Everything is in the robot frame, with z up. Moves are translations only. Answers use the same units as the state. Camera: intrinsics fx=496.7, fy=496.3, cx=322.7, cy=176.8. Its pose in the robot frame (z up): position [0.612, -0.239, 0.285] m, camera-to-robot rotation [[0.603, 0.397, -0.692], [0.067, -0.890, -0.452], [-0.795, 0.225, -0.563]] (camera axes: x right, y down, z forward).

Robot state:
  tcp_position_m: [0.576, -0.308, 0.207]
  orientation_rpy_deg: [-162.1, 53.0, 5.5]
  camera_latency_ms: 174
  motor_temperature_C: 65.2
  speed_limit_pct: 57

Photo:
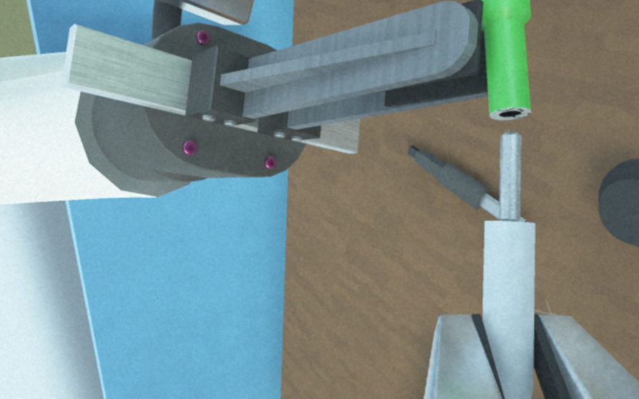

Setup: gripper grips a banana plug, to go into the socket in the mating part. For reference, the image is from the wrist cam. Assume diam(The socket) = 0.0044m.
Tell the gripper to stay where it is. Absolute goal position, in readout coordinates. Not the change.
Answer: [0.576, -0.308, 0.207]
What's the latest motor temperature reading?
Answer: 65.2 C
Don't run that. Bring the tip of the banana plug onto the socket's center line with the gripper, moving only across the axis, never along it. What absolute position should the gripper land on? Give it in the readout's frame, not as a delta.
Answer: [0.576, -0.308, 0.207]
